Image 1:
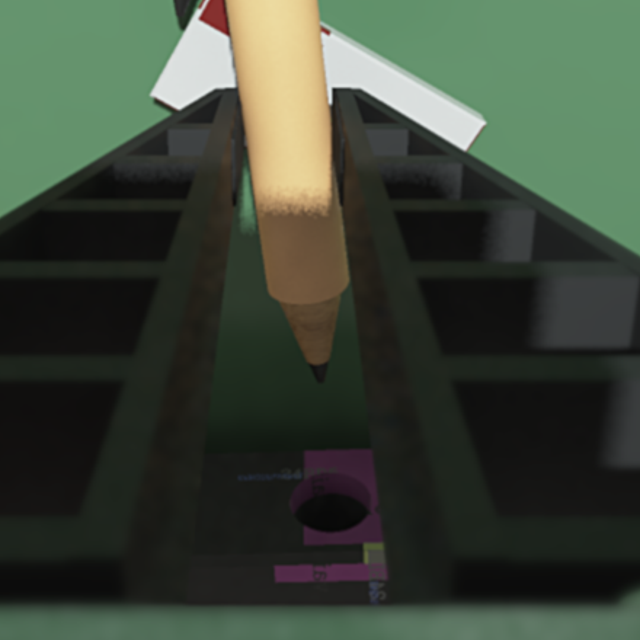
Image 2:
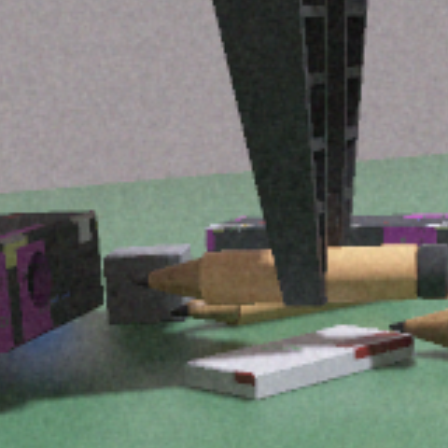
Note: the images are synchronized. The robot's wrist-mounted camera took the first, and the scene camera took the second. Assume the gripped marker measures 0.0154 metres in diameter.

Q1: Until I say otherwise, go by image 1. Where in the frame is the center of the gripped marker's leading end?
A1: (321, 381)
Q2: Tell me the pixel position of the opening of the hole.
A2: (330, 501)
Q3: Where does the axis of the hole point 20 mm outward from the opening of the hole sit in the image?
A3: (326, 420)
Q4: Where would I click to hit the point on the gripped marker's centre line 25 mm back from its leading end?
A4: (306, 268)
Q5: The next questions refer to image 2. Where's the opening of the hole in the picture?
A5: (39, 279)
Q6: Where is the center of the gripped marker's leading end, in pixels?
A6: (132, 281)
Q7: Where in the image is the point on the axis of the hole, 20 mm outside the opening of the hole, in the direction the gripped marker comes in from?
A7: (103, 278)
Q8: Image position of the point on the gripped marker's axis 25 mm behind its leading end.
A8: (217, 278)
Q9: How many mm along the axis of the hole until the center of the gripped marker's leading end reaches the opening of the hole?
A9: 28.3 mm
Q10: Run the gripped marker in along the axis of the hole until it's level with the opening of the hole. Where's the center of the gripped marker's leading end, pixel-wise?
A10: (41, 283)
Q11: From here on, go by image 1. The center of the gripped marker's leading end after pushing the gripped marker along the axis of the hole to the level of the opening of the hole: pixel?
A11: (326, 497)
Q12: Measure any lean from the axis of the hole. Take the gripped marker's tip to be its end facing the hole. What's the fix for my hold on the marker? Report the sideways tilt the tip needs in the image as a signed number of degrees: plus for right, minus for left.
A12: -4°
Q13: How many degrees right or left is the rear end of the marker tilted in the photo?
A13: 4° left.
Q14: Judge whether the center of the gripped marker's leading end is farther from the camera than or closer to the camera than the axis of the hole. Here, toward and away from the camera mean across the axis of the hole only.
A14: farther
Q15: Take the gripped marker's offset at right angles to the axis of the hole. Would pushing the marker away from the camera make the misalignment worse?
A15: Yes
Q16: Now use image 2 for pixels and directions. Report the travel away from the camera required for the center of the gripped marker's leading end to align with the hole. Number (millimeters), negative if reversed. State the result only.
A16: -1.0
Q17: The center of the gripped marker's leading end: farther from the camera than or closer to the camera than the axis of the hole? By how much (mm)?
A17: 1.0 mm farther
